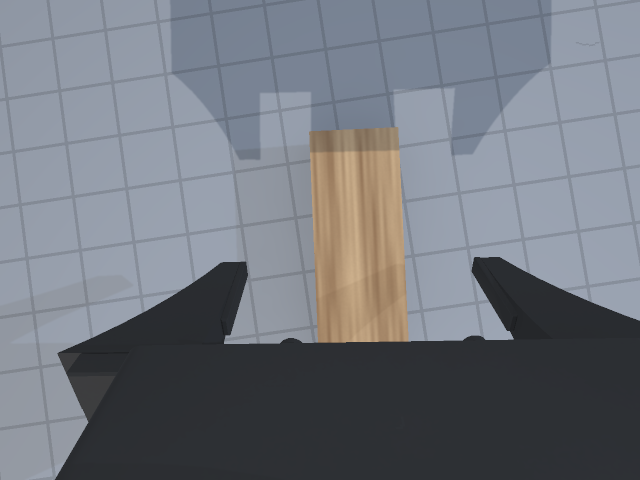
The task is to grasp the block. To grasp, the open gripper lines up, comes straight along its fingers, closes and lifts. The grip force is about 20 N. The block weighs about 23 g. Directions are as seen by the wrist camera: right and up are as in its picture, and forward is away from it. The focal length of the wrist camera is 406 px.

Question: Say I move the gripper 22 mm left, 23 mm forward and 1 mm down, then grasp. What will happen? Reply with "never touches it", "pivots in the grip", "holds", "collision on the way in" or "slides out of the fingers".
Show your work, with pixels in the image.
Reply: Open fingertips: (200, 267) and (390, 264)
Their height above the table: 5 mm
Way in: a finger hits the block at (397, 293).
Answer: collision on the way in
